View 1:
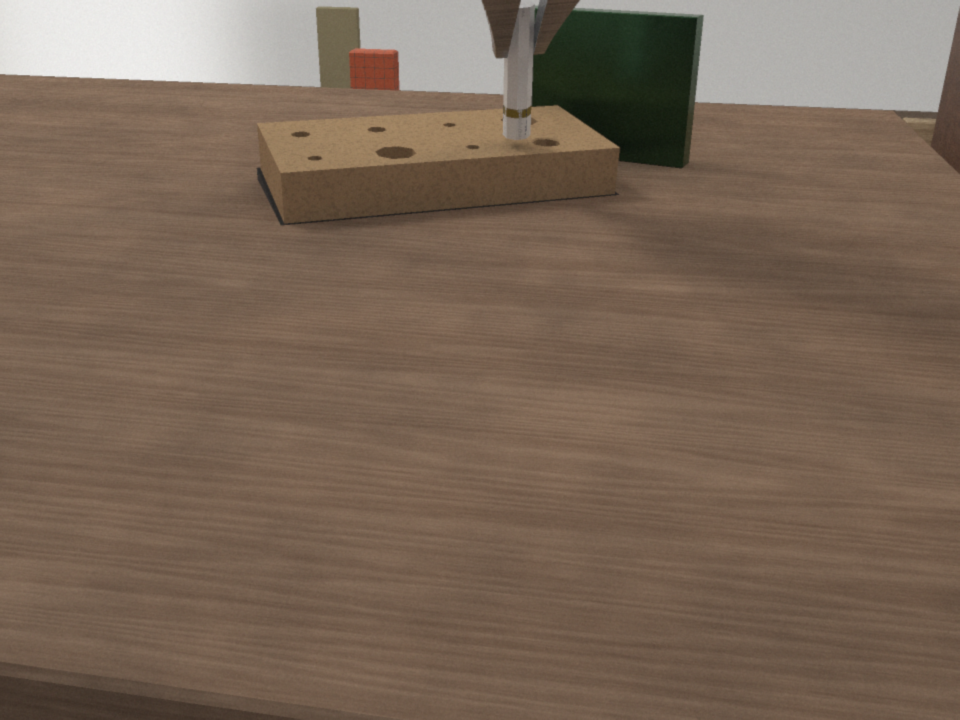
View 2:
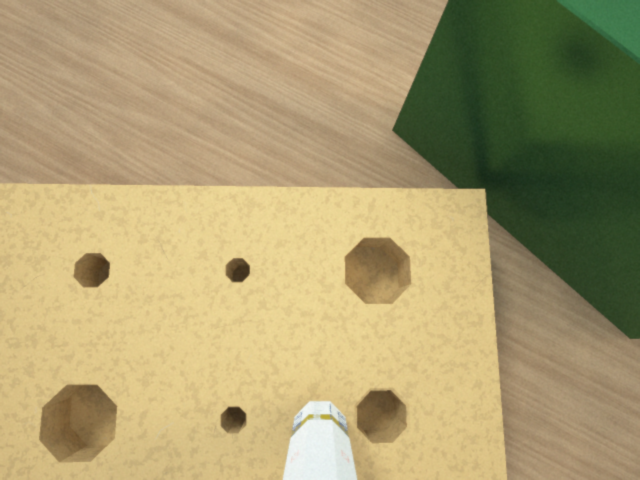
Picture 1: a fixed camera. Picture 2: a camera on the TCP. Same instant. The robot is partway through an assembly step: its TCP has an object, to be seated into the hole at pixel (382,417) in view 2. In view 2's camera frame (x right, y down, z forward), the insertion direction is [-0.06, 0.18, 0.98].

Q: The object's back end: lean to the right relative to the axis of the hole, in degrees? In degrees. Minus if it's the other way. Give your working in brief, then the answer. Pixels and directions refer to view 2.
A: Tip at [319, 427]
30 mm back along its center line: [319, 471]
If it were straight, that would be at [328, 459]
The difference has a component of 8.1 px to the left
At about 4.56 px/mm, that's 8.1 / 4.56 = 1.8 mm
Its back end leans asin(1.8 / 30) = 3° that way, so its tip points to the right
Answer: -3
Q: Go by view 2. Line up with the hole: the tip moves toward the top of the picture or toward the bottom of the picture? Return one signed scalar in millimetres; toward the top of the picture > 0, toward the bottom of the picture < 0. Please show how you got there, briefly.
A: Tip at [319, 427], hole at [382, 417]
Gap along the axis ≈ 5.8 mm
Pushed straight in, it lands at [318, 423]
Its miss has a component of 5.2 px toward the bottom of the picture
Scale that way ≈ 3.53 px/mm
Offset = 5.2 / 3.53 = 1.5 mm
Answer: 1.5
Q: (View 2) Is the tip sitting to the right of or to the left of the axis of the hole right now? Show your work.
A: Tip at [319, 427], hole at [382, 417]
Gap along the axis ≈ 5.8 mm
Pushed straight in, it lands at [318, 423]
Its miss has a component of 63.6 px to the left
Scale that way ≈ 3.32 px/mm
Offset = 63.6 / 3.32 = 19.2 mm
Answer: Left
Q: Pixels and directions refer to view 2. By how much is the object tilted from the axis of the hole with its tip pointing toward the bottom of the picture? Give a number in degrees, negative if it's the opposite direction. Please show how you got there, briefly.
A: Tip at [319, 427]
30 mm back along its center line: [319, 471]
If it were straight, that would be at [328, 459]
The difference has a component of 12.6 px toward the bottom of the picture
At about 4.92 px/mm, that's 12.6 / 4.92 = 2.6 mm
Its back end leans asin(2.6 / 30) = 5° that way, so its tip points toward the top of the picture
Answer: -5
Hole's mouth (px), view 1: [546, 141]
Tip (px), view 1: [516, 134]
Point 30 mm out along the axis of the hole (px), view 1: [550, 89]
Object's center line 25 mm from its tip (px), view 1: [517, 91]
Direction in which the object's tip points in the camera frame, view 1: [0.00, 0.82, 0.58]
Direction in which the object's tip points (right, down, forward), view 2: [0.00, 0.10, 1.00]
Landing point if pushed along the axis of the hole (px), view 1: [516, 144]
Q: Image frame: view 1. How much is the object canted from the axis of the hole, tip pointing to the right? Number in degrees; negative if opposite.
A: 1
